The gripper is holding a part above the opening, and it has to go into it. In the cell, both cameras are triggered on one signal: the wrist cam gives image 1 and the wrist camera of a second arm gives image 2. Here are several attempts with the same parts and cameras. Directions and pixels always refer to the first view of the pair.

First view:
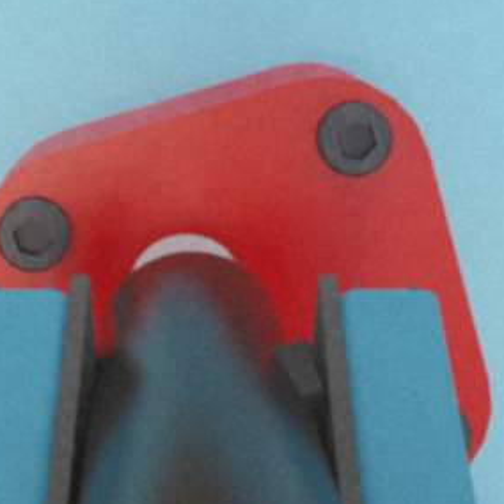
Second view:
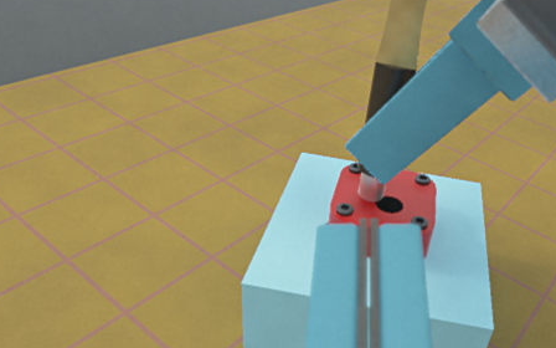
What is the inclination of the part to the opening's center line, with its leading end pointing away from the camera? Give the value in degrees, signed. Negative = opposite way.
-2
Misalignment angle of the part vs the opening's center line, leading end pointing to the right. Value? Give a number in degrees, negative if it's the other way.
0
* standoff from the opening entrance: 2 mm

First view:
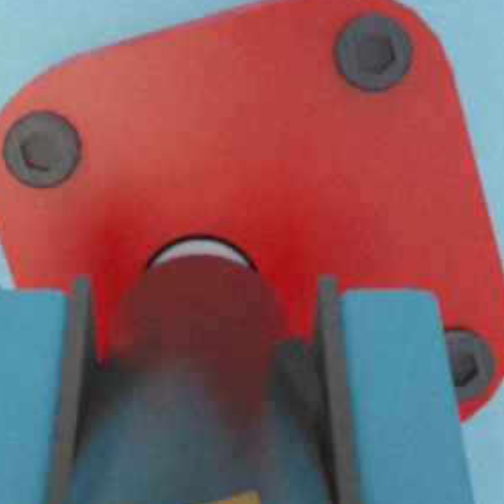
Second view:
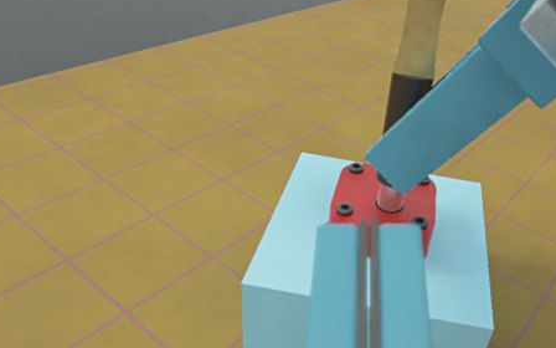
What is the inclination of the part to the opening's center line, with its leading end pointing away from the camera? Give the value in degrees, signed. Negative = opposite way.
0
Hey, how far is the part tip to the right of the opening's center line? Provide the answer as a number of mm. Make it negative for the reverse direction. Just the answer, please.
0
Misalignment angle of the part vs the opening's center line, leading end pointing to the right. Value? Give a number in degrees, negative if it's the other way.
0
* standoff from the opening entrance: 0 mm

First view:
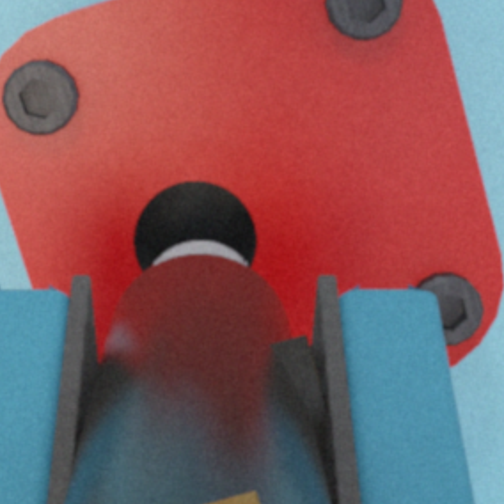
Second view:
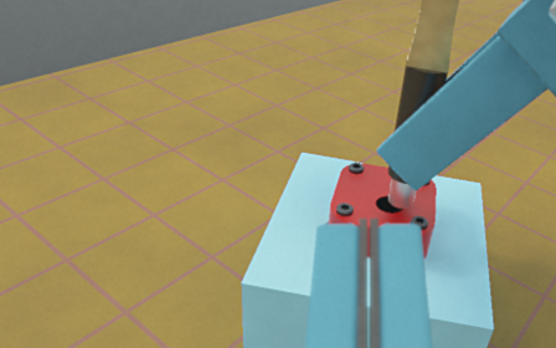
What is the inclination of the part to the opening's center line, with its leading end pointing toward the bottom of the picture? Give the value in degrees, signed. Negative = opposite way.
0
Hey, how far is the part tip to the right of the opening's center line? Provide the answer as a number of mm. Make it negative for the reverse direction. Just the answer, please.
0
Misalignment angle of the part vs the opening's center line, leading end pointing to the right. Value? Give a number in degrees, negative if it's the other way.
0
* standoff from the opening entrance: 3 mm

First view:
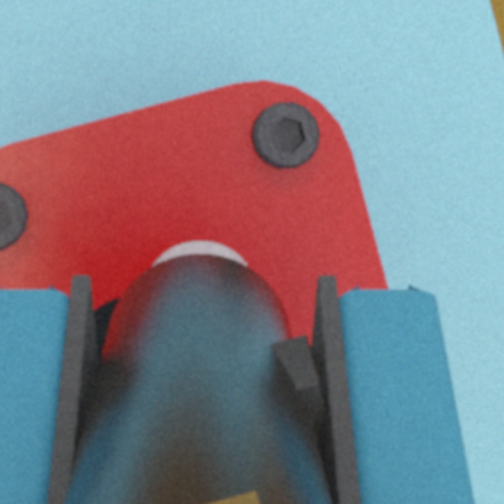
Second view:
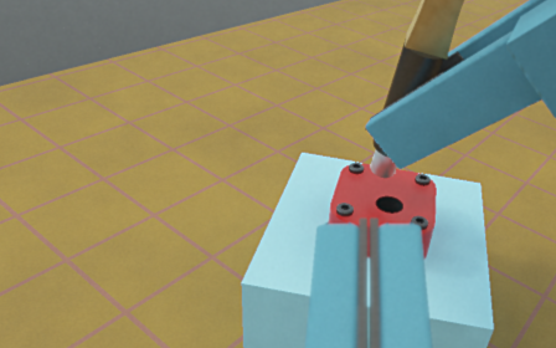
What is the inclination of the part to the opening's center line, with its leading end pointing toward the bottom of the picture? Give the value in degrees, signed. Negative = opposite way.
-10
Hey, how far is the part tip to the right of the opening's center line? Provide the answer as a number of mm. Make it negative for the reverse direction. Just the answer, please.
5
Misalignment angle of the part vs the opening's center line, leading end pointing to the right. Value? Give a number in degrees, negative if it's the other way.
7
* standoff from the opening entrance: 10 mm

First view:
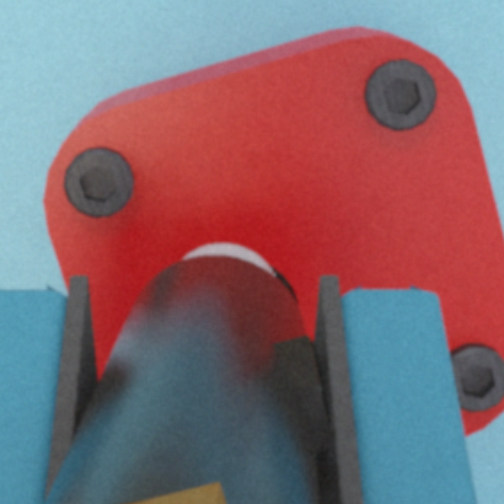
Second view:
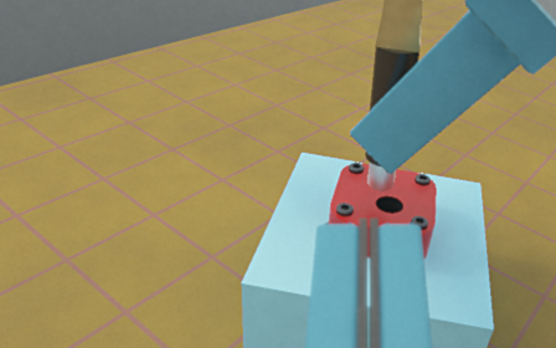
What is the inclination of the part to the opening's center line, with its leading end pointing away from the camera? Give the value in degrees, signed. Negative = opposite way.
1
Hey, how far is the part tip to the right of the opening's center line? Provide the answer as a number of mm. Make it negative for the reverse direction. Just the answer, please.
-1
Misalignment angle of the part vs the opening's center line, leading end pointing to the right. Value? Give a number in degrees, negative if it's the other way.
3
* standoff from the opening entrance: 9 mm
